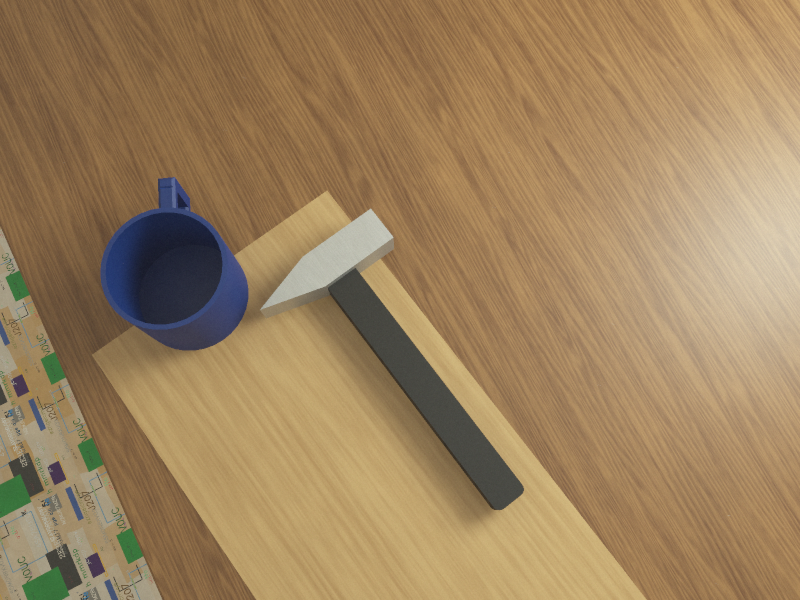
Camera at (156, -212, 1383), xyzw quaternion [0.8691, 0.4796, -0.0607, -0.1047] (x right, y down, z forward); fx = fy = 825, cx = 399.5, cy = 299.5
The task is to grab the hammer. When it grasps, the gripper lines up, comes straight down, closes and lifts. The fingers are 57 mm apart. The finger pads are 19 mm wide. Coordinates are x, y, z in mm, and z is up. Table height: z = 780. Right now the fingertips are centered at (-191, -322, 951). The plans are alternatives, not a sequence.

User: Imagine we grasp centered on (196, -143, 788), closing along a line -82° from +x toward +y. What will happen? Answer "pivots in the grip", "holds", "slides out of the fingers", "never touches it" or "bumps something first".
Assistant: pivots in the grip

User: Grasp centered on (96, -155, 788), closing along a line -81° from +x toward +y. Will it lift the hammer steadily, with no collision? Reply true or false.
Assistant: false
